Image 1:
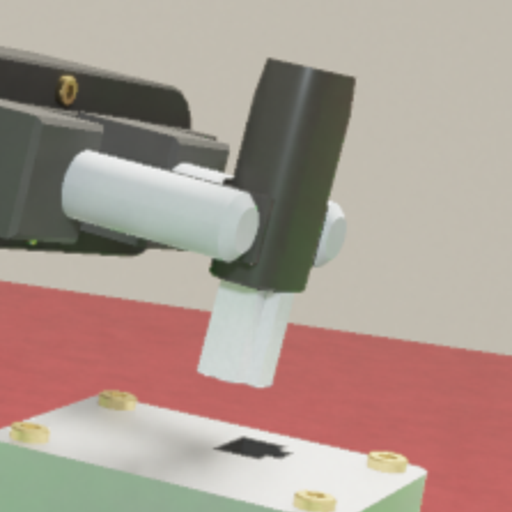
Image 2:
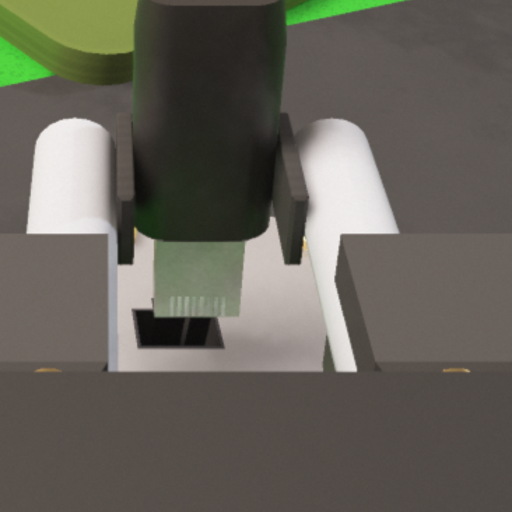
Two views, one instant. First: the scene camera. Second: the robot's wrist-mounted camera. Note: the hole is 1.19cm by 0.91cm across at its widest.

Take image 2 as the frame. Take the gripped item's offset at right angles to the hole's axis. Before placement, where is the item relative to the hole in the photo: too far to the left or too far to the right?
It's too far to the right.
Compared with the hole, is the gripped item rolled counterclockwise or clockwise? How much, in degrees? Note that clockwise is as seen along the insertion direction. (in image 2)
clockwise, 6 deg
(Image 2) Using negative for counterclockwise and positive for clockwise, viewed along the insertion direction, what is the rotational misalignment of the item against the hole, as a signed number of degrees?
+6°
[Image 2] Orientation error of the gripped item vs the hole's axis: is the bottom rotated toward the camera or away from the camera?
toward
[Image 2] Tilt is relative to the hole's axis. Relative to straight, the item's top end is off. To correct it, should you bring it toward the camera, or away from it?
toward
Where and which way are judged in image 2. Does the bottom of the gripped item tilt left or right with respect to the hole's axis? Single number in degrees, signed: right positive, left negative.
7
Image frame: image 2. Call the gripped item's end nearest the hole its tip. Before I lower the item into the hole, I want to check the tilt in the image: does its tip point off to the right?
Yes
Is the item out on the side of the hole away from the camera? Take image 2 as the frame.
No
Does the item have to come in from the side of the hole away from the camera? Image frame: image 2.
No
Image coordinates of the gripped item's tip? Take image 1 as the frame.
(232, 377)
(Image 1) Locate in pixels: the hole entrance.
(250, 447)
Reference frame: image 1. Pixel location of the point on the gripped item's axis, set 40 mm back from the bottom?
(297, 125)
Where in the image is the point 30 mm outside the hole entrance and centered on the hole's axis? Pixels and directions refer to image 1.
(280, 258)
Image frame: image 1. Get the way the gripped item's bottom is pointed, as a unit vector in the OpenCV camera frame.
[-0.22, 0.96, 0.19]
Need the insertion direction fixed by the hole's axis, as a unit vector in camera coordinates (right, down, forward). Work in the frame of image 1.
[-0.11, 0.96, 0.25]
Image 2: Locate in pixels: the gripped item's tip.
(195, 301)
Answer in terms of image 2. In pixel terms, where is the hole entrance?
(177, 328)
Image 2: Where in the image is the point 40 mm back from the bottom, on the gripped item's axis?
(208, 51)
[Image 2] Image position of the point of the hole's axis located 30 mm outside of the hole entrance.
(210, 171)
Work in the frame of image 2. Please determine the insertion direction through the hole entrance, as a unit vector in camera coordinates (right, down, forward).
[-0.11, 0.81, 0.58]
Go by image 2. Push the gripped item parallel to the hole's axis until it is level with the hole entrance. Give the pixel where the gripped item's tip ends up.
(184, 352)
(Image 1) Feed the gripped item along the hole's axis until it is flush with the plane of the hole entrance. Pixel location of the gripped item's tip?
(222, 441)
